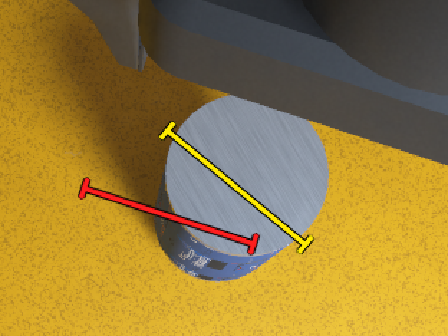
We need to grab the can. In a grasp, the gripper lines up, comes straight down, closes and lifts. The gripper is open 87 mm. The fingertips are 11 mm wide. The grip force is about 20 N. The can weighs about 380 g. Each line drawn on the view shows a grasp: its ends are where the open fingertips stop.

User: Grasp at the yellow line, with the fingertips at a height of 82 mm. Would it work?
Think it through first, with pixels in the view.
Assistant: Open fingertips: [167, 130] and [305, 244]
Way in: clear.
The fingers overlap it by 28 mm from their tips.
Width at the pads: 73 mm
Once gripped, the pads press on it head-on.
Weight: about 380 g
Center of mass: [230, 199], 1 mm horizontally from the middle of where it's gripped
The pads can hold that.
Answer: Yes.
